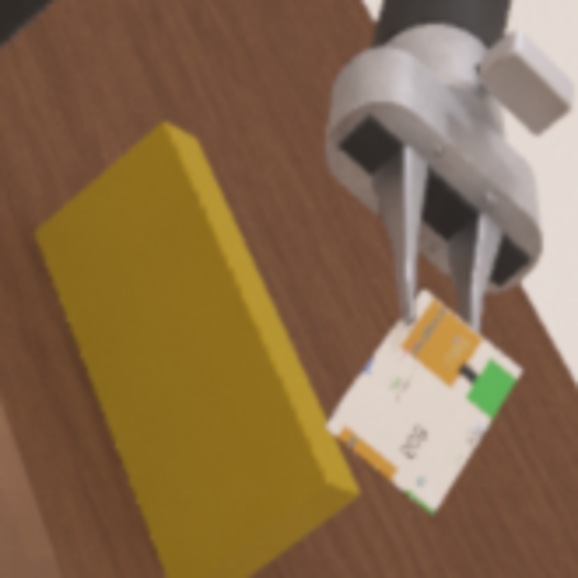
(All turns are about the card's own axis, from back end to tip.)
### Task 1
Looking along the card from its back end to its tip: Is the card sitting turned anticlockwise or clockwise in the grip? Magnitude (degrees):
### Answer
13 degrees clockwise

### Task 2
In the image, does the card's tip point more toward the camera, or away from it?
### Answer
Toward
